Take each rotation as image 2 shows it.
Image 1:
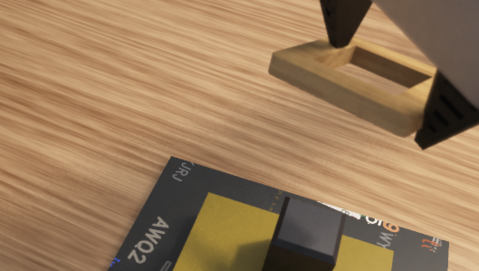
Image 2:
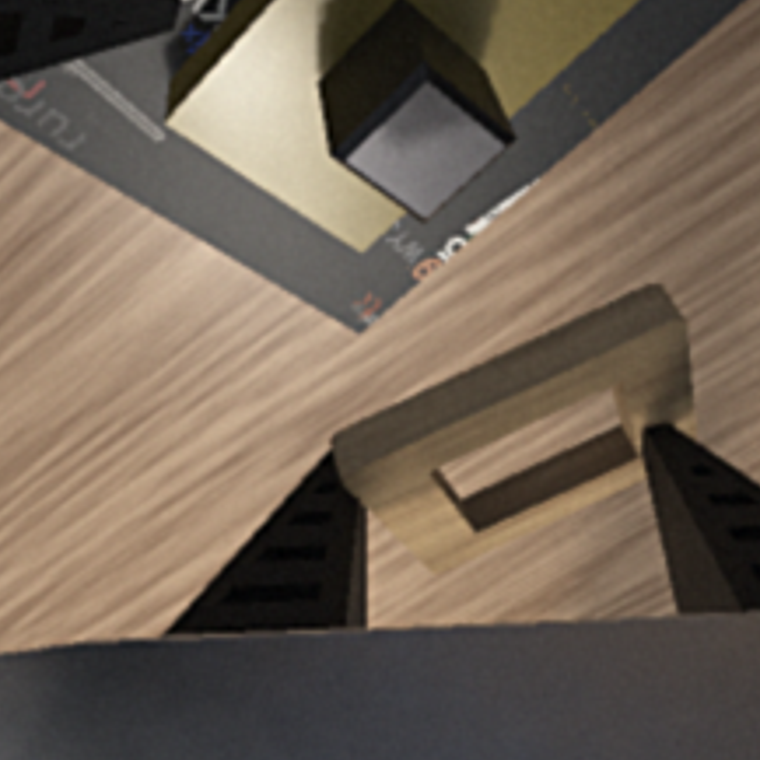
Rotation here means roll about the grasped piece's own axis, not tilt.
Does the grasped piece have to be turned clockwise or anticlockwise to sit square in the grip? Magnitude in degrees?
14 degrees clockwise
